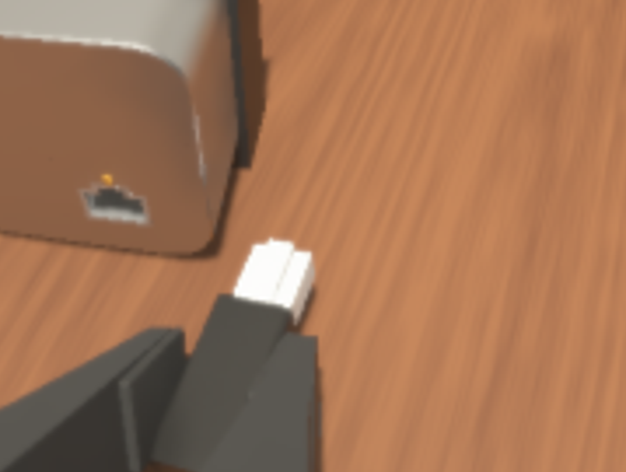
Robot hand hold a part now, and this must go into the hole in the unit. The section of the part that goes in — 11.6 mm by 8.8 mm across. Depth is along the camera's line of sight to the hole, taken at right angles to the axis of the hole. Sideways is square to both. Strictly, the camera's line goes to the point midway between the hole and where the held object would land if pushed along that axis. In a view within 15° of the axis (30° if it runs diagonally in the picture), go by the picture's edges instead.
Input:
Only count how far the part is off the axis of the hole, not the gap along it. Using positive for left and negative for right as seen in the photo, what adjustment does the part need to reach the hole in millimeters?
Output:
+35.9 mm

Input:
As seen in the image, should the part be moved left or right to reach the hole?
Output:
Left

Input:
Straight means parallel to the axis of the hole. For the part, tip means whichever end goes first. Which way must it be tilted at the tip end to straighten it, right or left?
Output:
left
